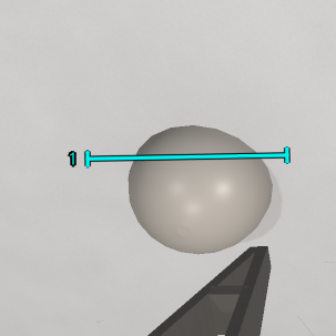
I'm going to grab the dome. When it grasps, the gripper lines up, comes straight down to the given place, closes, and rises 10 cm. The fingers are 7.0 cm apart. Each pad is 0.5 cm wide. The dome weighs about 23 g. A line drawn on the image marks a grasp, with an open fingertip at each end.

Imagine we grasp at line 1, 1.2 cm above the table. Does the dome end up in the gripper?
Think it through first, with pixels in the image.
Open fingertips: [87, 158] and [287, 155]
Way in: clear.
The fingers overlap it by 0.8 cm from their tips.
They meet a corner or a slope.
That's too steep for friction to hold.
Answer: No.
